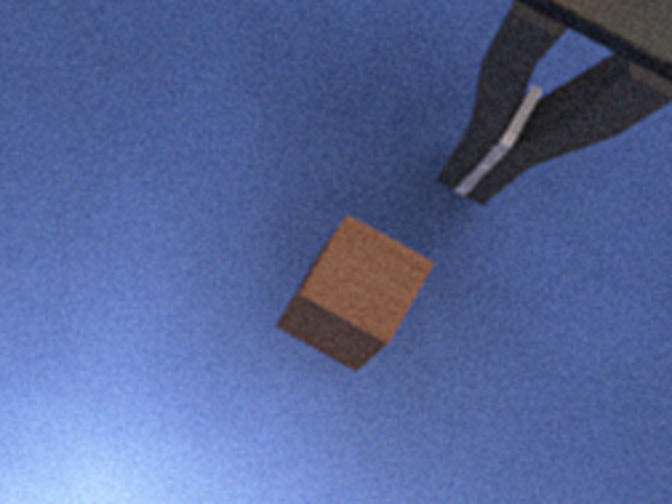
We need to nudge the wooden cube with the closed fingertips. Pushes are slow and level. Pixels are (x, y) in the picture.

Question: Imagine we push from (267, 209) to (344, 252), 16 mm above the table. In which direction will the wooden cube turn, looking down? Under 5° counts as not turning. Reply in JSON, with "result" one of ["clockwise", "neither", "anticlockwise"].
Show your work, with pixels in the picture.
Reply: In the picture, it goes mostly right.
The center of mass is at (351, 295).
The push's line passes above the center of mass.
Pushing right, above the center of mass, turns it clockwise.
Answer: {"result": "clockwise"}
